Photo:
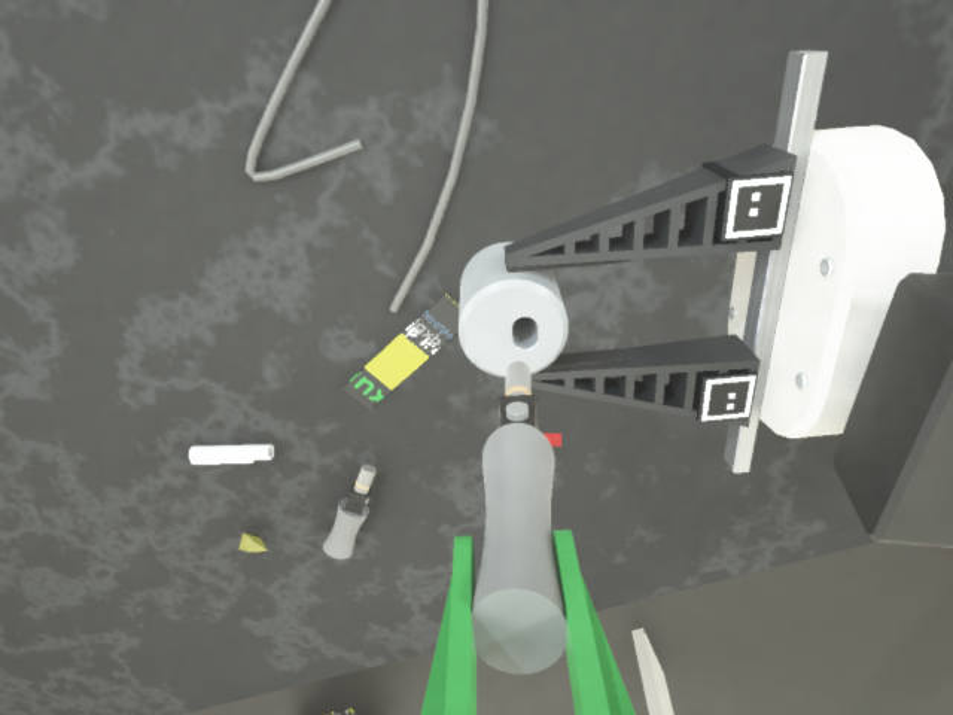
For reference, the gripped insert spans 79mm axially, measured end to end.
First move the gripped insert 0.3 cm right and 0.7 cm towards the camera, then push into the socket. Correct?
No. Swing the gripped insert's rear end 3.8° right, pivoting on its tip. Then make that move, and guide it straight in.
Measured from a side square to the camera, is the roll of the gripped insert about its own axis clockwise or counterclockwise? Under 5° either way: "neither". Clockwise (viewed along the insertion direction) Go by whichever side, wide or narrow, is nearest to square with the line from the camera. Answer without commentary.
neither
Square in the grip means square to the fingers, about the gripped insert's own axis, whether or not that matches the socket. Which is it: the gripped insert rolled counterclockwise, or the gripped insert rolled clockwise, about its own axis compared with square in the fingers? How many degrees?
0.0°
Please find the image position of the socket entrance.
[525, 333]
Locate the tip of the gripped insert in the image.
[518, 375]
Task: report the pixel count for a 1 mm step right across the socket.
3.5
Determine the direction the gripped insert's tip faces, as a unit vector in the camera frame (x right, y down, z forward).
[0.06, -0.49, 0.87]
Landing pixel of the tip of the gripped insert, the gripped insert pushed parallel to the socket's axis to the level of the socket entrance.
[516, 355]
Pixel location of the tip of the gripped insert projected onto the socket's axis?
[528, 352]
